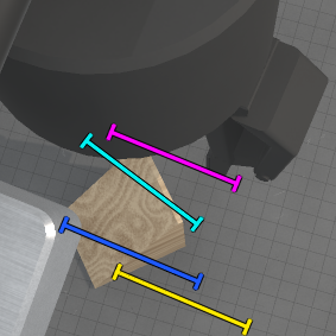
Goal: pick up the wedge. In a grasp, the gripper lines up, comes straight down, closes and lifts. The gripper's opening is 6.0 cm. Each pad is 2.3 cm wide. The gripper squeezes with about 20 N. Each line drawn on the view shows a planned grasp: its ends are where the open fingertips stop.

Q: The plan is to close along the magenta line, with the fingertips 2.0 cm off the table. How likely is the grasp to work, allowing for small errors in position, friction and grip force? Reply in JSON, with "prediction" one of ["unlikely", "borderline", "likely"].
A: {"prediction": "unlikely"}
